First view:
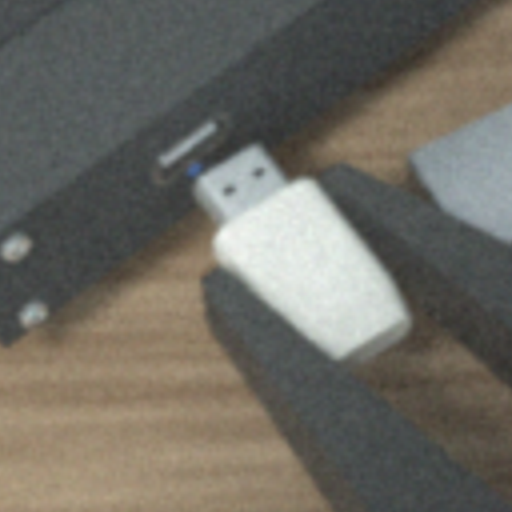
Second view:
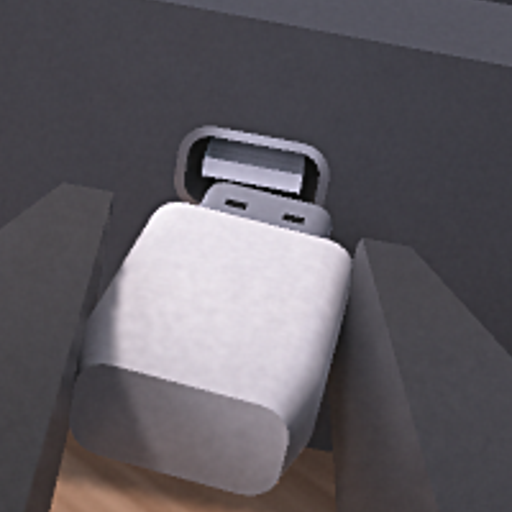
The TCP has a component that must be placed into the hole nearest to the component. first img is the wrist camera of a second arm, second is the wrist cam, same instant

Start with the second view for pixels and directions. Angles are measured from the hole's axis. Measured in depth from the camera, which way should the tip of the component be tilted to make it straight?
Away from the camera
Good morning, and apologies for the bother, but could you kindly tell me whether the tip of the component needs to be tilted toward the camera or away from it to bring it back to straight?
Away
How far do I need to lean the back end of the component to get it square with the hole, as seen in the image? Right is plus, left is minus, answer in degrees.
5°
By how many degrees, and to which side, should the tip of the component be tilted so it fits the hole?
5° to the left
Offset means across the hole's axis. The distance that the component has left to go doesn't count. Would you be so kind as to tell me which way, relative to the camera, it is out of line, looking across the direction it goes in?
Away from the camera
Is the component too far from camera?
Yes
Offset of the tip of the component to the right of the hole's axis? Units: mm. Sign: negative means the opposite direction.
2.2
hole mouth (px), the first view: [192, 148]
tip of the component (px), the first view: [227, 170]
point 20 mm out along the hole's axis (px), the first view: [283, 243]
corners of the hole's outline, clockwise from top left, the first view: [157, 161], [224, 112], [226, 135], [160, 184]
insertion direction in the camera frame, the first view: [-0.67, -0.67, 0.32]
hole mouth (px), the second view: [251, 178]
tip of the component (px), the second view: [266, 222]
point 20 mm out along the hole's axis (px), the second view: [229, 272]
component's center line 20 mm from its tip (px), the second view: [220, 329]
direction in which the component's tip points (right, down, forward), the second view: [0.20, -0.47, 0.86]
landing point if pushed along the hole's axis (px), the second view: [270, 200]
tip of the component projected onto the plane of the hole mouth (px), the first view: [204, 146]
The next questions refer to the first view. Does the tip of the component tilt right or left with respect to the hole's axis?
right
